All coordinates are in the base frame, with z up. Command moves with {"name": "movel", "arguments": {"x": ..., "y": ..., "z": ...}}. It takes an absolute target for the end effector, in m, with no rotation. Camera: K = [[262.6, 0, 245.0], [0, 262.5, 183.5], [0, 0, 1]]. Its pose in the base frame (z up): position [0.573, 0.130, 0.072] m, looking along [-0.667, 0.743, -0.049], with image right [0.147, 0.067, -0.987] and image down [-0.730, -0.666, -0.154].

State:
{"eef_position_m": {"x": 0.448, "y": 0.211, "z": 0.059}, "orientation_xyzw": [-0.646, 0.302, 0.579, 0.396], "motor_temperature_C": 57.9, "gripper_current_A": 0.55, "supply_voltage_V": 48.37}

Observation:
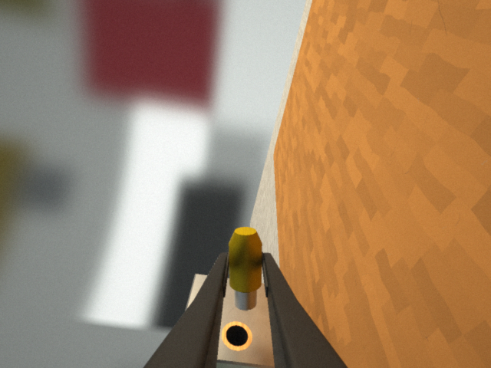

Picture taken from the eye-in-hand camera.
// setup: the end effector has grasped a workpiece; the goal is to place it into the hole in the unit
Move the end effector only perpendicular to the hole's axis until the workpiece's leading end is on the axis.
{"name": "movel", "arguments": {"x": 0.449, "y": 0.209, "z": 0.060}}
